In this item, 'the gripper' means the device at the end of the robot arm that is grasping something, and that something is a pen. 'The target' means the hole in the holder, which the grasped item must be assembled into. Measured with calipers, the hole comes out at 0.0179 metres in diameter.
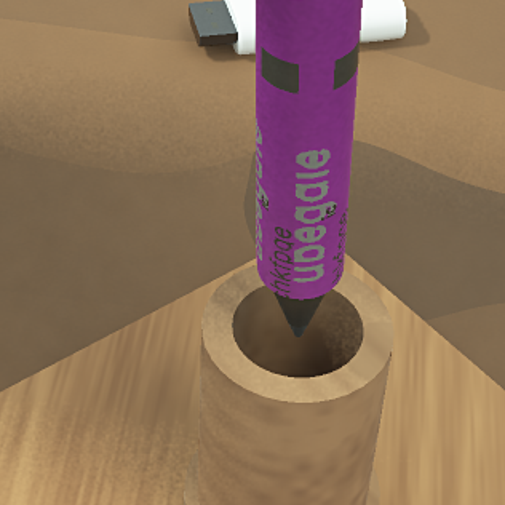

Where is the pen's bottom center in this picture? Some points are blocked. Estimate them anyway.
(298, 333)
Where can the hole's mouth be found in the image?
(297, 327)
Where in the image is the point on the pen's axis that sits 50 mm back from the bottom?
(307, 59)
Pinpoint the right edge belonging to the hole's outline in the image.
(363, 333)
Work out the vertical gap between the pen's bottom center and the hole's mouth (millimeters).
0.2 mm
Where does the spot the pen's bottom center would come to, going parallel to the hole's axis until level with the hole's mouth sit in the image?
(298, 334)
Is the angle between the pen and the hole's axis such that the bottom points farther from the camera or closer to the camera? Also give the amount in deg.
Farther, 7 deg
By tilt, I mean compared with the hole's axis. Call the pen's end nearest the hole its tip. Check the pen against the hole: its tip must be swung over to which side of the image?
Left
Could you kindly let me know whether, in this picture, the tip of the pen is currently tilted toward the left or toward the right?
The tip is tilted toward the right.
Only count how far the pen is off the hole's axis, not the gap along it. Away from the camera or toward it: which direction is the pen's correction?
Away from the camera.
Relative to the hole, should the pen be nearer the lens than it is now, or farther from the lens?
Farther
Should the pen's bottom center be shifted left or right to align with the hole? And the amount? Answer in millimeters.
Left, 0.1 mm
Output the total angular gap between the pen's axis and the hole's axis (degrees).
8 deg
